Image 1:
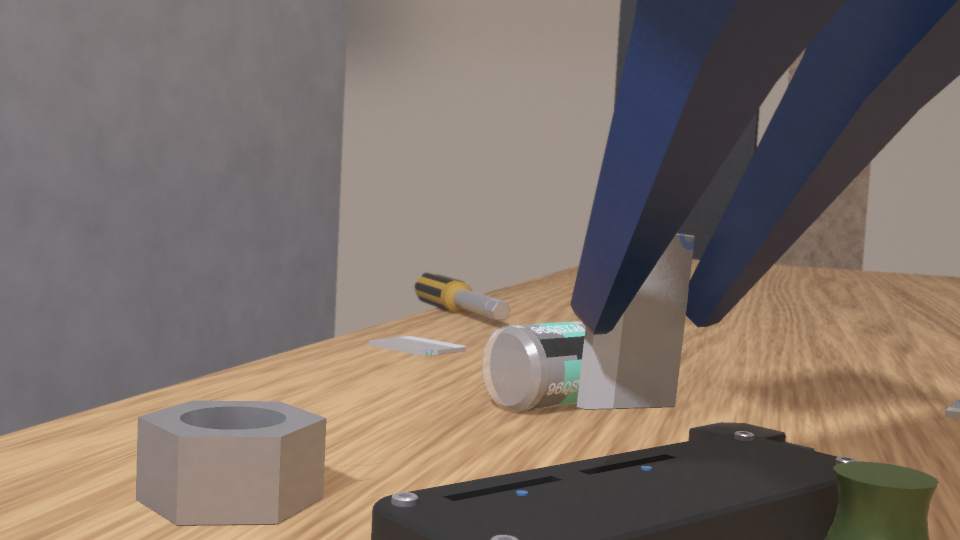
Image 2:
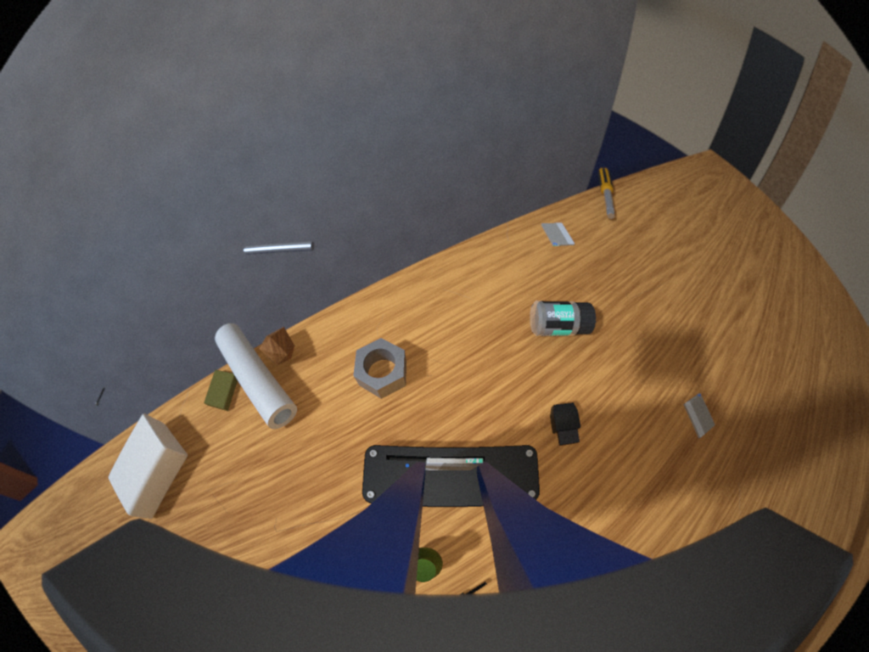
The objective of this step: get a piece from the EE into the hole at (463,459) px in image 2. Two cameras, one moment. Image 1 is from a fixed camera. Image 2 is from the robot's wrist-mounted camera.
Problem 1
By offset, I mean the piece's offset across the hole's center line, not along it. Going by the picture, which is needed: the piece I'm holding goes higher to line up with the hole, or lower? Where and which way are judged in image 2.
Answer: higher
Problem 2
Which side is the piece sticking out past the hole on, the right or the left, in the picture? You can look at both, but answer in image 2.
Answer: left
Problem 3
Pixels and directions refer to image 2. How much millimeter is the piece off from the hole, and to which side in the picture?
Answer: 9 mm to the left
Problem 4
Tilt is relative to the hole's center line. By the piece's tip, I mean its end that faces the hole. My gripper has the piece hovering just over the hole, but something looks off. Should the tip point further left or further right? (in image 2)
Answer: Further right.
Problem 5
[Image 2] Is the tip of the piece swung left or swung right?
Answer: It's swung left.
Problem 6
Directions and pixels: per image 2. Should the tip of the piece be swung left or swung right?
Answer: It should be swung right.
